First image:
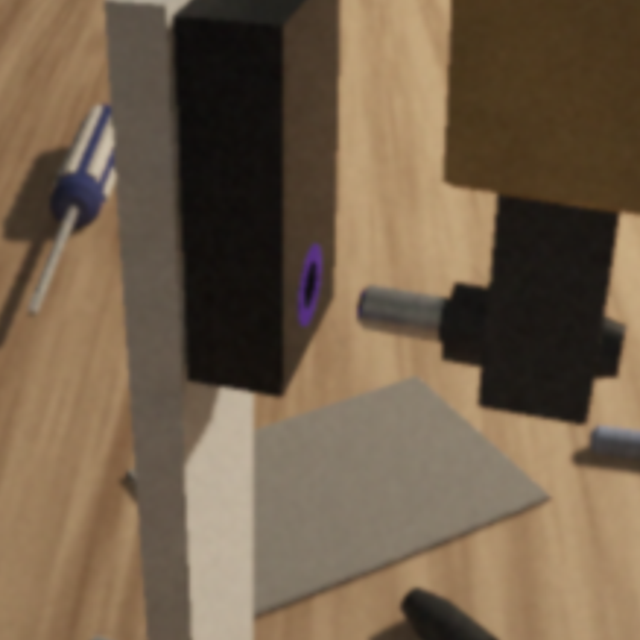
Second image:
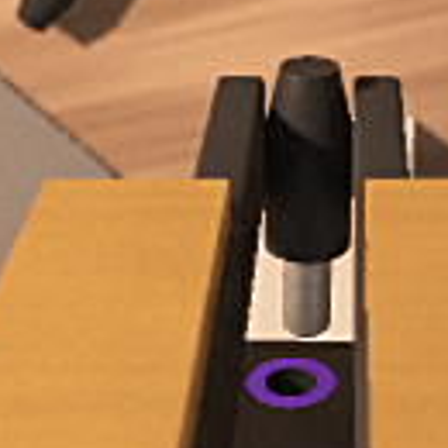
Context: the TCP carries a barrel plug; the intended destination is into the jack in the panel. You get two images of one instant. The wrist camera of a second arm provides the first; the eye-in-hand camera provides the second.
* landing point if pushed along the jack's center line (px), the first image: (306, 297)
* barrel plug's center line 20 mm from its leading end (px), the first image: (524, 334)
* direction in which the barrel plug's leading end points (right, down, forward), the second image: [-0.02, 0.92, 0.40]
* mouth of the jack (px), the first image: (310, 285)
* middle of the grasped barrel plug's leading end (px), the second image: (306, 329)
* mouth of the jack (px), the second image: (291, 382)
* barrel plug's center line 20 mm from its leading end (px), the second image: (308, 168)
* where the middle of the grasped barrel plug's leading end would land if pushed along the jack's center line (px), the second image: (307, 379)
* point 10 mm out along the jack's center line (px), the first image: (390, 297)
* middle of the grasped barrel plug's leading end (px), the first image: (360, 305)
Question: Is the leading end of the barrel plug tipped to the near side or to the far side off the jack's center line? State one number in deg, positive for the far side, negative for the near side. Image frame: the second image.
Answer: 0
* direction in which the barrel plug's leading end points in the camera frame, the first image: [-0.93, -0.17, 0.32]
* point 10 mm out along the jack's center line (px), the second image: (289, 306)
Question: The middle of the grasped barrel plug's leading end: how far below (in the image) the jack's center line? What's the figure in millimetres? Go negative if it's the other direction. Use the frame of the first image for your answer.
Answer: 1.5
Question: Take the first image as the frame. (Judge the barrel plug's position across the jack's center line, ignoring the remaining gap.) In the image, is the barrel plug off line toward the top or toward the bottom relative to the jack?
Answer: Toward the bottom
